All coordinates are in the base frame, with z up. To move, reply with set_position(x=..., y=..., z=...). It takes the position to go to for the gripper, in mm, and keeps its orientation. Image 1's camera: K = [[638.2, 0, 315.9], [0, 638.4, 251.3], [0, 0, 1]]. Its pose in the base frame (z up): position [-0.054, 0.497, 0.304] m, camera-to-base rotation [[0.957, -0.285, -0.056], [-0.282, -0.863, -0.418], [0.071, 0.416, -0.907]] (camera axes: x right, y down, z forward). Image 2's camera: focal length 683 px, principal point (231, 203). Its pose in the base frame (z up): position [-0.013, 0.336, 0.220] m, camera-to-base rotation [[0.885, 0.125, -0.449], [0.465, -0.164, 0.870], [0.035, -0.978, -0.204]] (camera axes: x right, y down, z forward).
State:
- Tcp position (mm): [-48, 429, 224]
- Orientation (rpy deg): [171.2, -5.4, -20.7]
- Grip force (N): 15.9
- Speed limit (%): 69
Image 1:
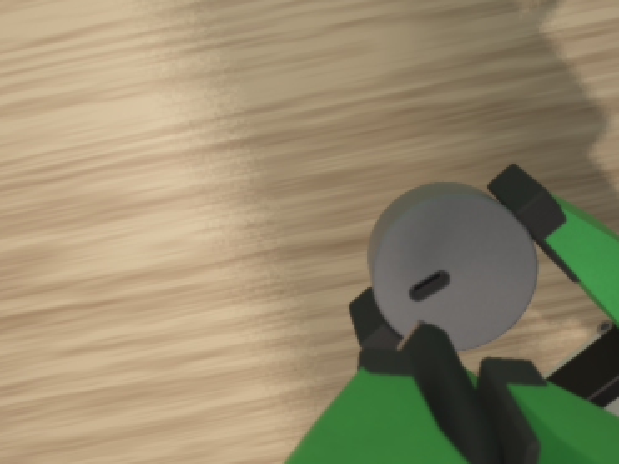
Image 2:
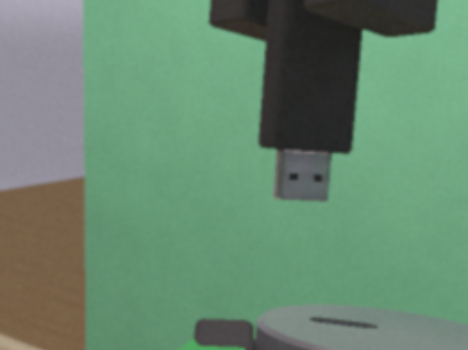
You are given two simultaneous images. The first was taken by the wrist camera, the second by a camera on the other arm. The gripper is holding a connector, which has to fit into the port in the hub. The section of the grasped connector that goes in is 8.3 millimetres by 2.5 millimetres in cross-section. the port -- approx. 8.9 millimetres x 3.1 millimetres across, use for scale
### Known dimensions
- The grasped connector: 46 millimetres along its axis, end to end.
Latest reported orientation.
[171.2, -5.4, -20.7]
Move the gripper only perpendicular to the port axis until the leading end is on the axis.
set_position(x=-41, y=432, z=224)
